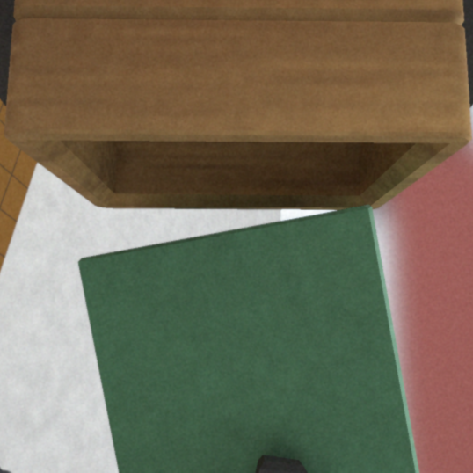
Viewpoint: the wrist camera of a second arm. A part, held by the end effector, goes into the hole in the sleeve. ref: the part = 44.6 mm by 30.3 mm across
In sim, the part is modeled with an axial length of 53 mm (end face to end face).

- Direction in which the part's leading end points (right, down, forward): [-0.18, -0.98, -0.02]
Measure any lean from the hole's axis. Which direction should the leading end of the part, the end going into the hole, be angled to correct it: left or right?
right
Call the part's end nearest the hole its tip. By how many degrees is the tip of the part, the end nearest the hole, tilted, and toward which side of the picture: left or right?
11° to the left
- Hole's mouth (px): [237, 182]
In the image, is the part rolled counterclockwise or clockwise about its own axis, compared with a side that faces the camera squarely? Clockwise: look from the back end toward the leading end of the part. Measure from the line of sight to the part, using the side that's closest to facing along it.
Counterclockwise
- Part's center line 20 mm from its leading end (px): [259, 341]
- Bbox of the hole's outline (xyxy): [48, 145, 427, 205]
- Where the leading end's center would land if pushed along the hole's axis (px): [238, 194]
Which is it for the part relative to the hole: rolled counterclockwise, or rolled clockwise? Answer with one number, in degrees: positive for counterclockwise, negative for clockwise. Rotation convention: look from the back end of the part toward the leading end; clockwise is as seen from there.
18
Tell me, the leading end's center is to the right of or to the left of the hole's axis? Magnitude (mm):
Right, 0.1 mm
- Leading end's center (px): [238, 228]
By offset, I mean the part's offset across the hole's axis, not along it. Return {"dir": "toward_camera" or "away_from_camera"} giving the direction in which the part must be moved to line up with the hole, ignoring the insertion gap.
{"dir": "toward_camera"}
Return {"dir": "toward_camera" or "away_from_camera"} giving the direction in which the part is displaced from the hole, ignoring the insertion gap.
{"dir": "away_from_camera"}
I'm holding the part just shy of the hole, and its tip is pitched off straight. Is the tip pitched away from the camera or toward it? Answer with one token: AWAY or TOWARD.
TOWARD
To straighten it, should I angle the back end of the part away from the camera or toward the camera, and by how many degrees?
Toward the camera, 10 degrees
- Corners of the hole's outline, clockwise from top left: [48, 145], [427, 148], [360, 205], [114, 204]
